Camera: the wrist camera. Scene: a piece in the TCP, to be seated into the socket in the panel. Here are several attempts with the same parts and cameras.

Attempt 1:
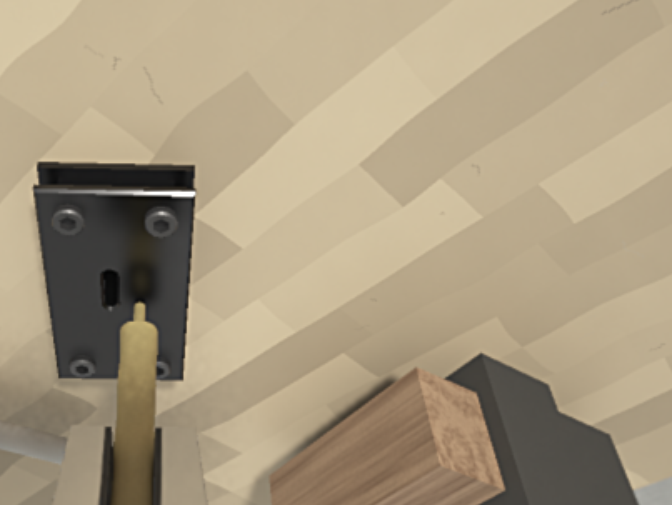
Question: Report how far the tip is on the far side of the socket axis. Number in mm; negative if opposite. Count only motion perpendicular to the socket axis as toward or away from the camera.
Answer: 5.5
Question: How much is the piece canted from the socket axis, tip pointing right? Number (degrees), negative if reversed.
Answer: 0
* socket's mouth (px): (110, 290)
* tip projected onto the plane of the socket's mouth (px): (140, 312)

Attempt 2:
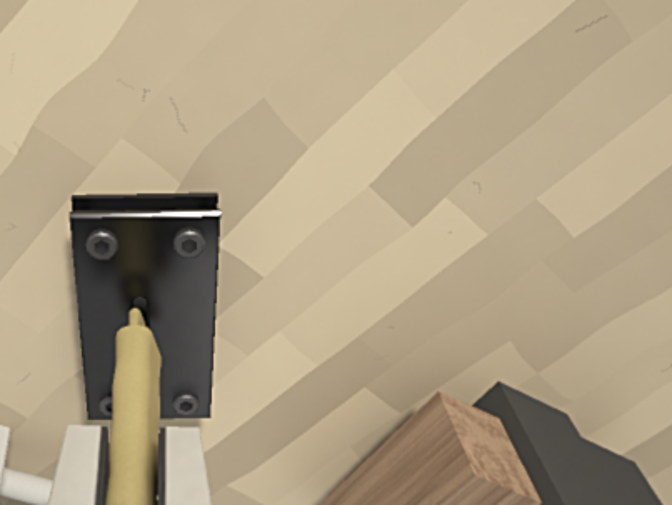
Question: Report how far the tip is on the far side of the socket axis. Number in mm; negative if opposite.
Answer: 0.0
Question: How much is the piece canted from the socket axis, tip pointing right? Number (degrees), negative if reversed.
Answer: 2
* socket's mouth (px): (140, 319)
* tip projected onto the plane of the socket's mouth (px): (139, 319)

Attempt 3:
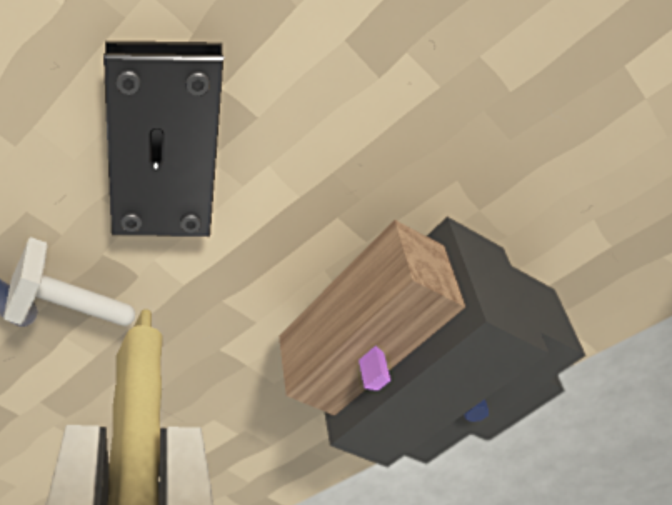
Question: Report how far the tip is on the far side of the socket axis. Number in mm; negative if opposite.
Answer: 0.5
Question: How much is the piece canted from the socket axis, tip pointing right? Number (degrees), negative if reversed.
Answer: 0
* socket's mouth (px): (156, 148)
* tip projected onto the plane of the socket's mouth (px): (147, 149)

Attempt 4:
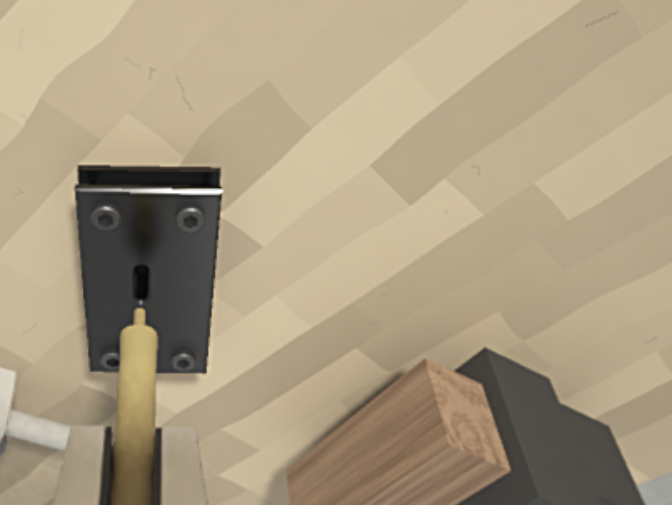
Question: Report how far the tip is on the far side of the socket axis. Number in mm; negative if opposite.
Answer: 0.0
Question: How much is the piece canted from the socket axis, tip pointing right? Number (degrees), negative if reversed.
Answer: 0
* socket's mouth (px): (141, 284)
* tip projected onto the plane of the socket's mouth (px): (141, 284)

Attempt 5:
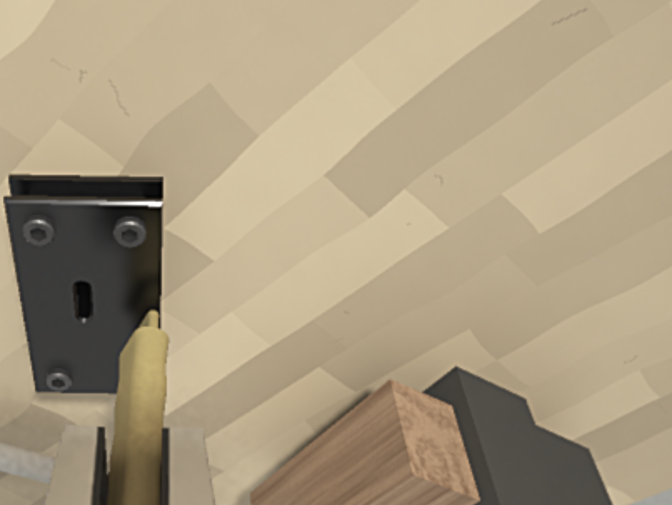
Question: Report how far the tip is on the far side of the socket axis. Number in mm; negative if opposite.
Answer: 4.0
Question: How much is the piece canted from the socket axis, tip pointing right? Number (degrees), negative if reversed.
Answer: 1
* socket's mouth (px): (83, 302)
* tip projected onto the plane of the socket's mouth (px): (145, 322)

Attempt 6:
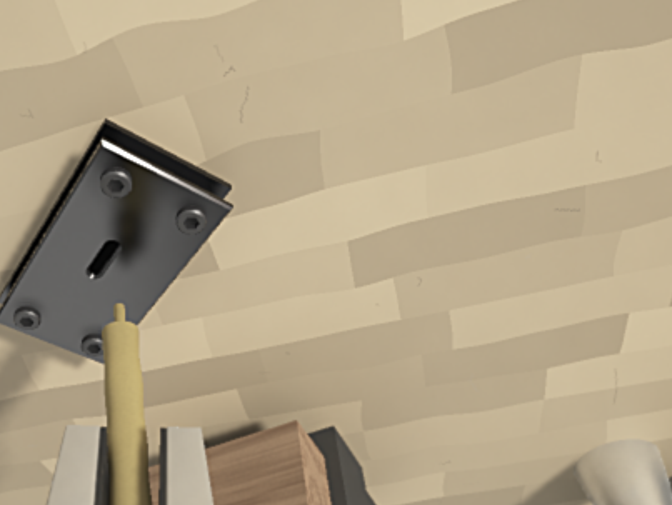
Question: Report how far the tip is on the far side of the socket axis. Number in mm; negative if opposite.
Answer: 5.8
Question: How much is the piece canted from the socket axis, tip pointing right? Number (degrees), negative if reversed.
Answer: -5
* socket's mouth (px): (103, 259)
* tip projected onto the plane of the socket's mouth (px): (121, 283)

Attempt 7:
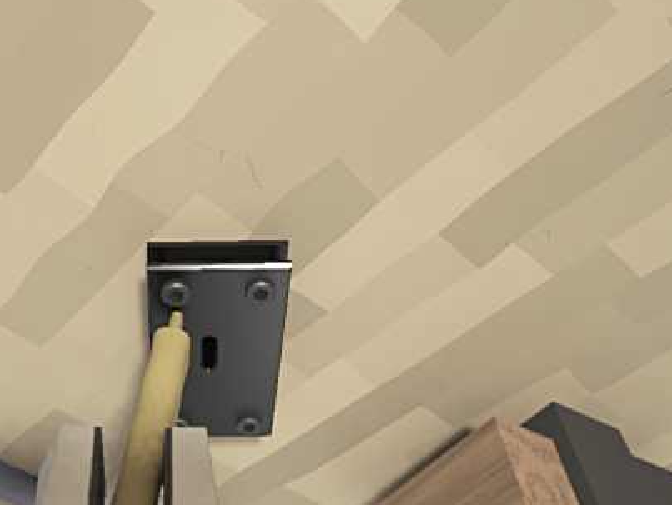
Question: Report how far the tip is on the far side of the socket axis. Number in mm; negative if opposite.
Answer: -9.7
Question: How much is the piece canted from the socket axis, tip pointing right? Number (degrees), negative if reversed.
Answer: 9
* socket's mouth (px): (209, 354)
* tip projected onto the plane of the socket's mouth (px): (176, 320)
